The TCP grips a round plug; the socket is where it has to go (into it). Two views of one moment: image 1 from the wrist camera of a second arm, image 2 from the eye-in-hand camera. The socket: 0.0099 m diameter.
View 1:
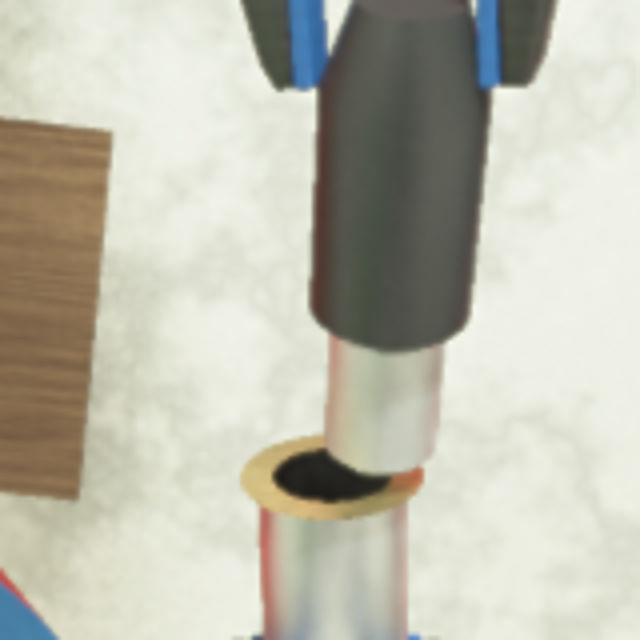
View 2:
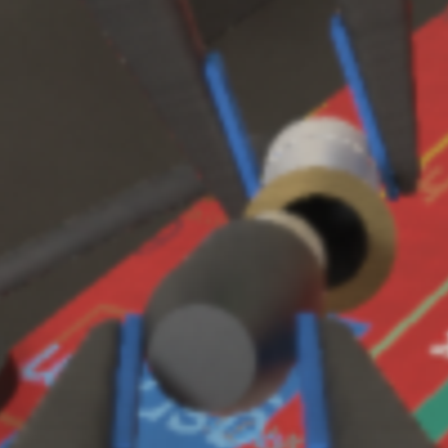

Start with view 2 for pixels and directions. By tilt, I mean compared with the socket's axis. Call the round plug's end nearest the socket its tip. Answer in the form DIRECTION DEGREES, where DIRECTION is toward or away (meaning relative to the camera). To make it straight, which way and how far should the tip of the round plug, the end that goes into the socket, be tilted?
toward 7
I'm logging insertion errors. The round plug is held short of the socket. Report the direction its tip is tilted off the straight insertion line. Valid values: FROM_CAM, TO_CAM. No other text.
FROM_CAM
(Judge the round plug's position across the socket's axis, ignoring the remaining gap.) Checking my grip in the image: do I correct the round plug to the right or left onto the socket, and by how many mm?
Right, 3.7 mm
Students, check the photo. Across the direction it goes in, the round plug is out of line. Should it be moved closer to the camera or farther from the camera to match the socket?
Closer
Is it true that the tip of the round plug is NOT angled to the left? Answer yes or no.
yes
